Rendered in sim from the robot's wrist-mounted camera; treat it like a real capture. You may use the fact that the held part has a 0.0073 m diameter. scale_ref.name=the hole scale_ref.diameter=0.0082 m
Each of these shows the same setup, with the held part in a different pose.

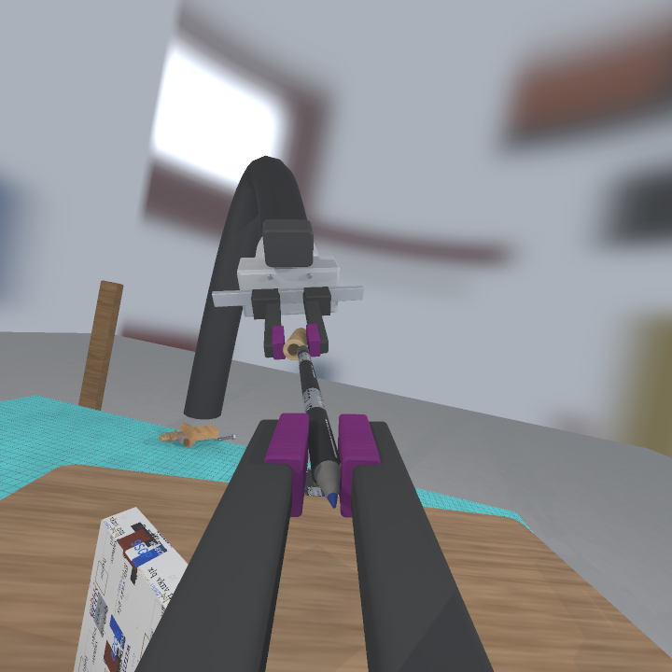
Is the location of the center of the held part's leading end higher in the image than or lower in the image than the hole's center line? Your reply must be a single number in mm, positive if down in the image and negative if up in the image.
-0.2

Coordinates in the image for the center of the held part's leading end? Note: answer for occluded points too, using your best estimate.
(302, 350)

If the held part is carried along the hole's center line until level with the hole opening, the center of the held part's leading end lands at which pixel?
(303, 349)

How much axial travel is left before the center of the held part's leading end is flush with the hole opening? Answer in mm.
Hard to tell from nearly end-on: about 0 to 7 mm. A side view would settle it.

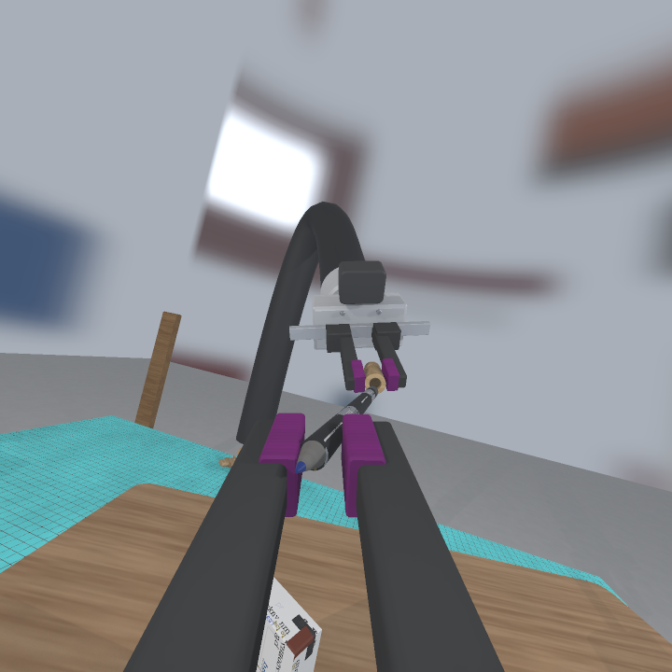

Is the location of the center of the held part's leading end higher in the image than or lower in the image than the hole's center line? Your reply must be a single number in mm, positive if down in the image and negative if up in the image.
2.3

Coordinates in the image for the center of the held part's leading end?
(372, 391)

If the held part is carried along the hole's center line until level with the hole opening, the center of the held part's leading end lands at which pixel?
(372, 387)

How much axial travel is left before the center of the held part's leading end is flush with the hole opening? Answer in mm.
Hard to tell from nearly end-on: about 0 to 16 mm. A side view would settle it.

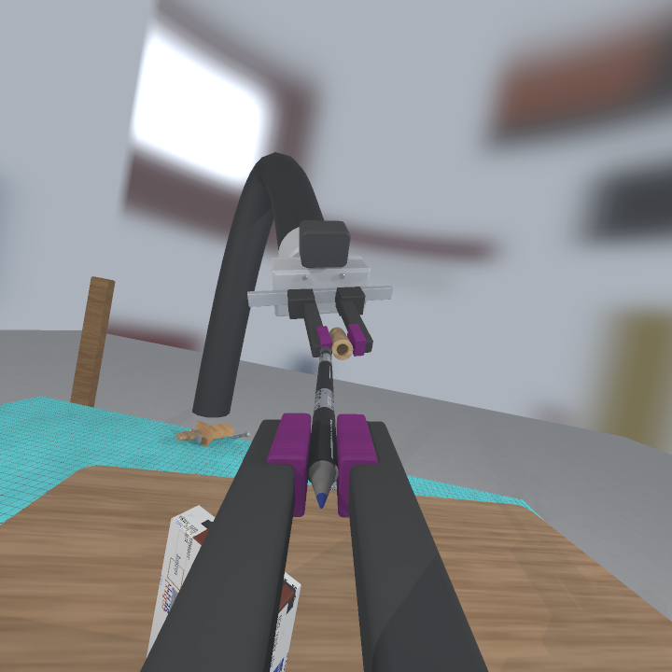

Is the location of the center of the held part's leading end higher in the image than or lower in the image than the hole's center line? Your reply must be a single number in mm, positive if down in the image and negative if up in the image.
-0.6

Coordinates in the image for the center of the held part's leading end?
(325, 351)

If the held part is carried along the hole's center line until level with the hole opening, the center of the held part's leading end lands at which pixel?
(325, 349)

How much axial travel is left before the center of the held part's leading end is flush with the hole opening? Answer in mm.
Hard to tell from nearly end-on: about 0 to 11 mm. A side view would settle it.

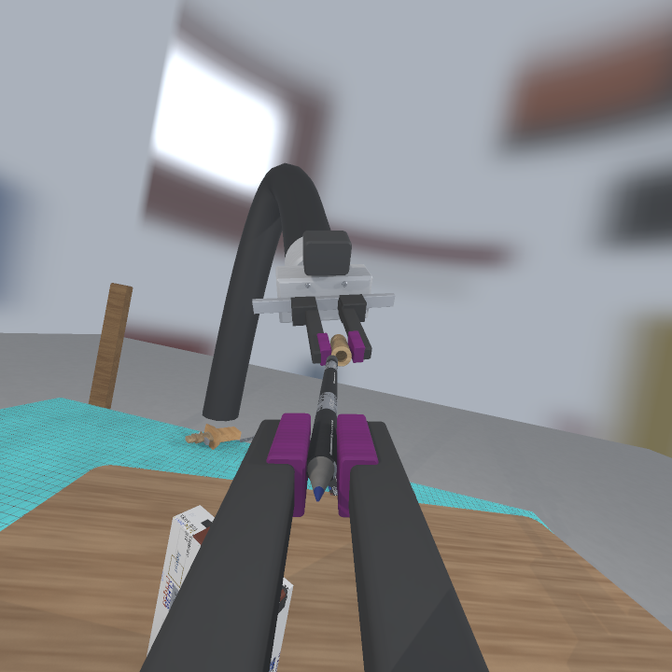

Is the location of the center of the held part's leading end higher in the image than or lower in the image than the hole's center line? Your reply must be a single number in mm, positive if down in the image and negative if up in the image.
-0.3

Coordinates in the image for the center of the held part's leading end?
(332, 360)

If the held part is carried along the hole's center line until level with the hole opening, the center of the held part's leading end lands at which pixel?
(331, 356)

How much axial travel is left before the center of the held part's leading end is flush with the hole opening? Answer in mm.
Hard to tell from nearly end-on: about 0 to 15 mm. A side view would settle it.

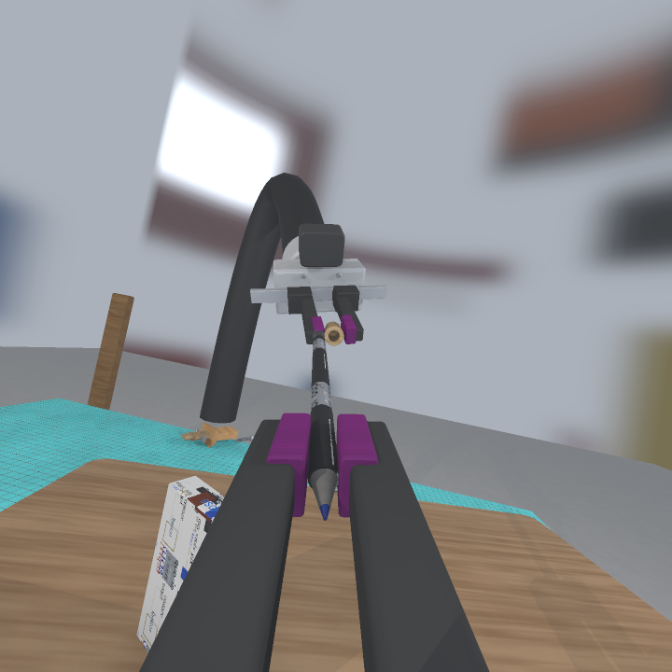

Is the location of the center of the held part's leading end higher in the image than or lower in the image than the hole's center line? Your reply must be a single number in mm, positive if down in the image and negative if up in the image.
-3.3

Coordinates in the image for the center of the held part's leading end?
(318, 335)

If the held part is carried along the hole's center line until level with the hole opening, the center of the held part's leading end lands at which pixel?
(319, 331)

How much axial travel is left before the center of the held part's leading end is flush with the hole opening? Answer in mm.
Hard to tell from nearly end-on: about 6 to 27 mm. A side view would settle it.

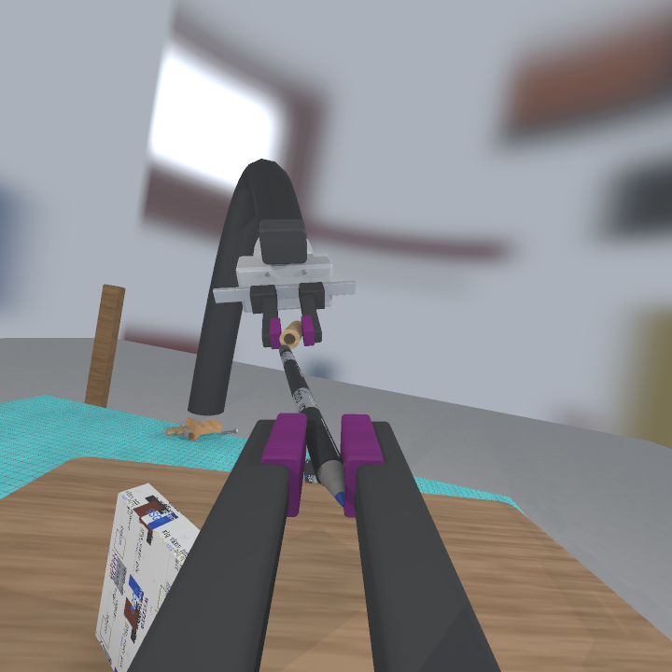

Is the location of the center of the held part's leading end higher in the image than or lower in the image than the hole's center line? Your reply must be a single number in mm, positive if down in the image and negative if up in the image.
2.7

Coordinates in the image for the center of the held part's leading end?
(284, 349)

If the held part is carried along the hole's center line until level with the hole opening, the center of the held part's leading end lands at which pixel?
(289, 343)

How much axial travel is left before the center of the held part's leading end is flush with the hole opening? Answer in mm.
Hard to tell from nearly end-on: about 5 to 26 mm. A side view would settle it.

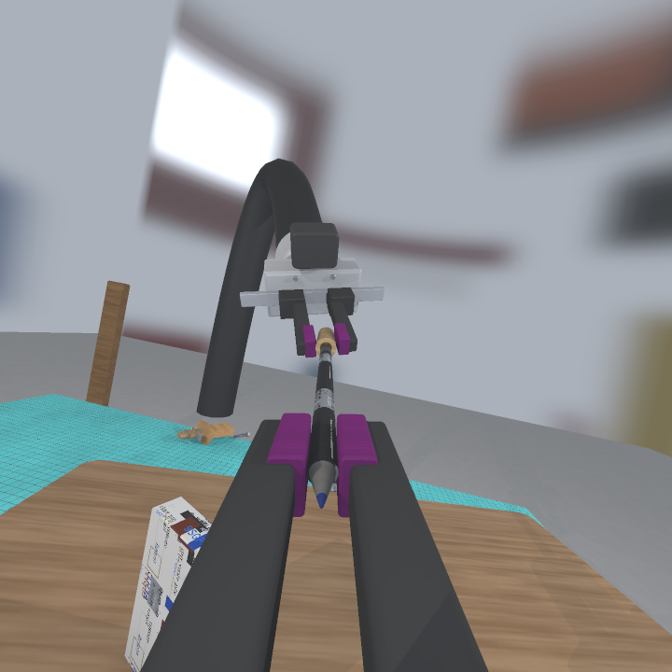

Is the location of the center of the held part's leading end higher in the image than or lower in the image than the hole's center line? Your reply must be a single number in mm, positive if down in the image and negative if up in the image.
0.0

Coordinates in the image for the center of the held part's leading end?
(325, 351)

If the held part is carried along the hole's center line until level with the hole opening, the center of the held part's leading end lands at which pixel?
(325, 348)

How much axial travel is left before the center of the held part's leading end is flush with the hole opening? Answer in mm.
Hard to tell from nearly end-on: about 0 to 15 mm. A side view would settle it.

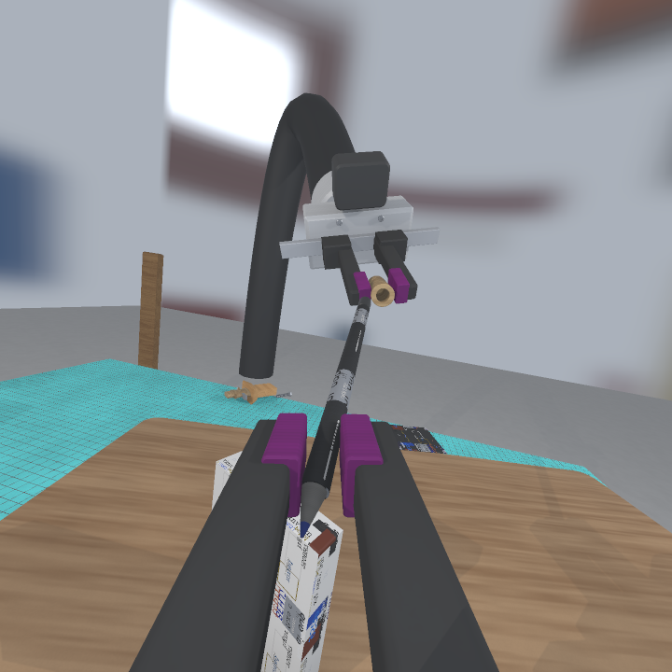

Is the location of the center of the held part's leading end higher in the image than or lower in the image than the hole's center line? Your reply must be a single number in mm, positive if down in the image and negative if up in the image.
3.4

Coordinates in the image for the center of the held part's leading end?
(365, 301)

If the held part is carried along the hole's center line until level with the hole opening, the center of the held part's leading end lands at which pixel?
(365, 300)

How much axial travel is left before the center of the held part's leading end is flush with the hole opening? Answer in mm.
Hard to tell from nearly end-on: about 0 to 7 mm. A side view would settle it.
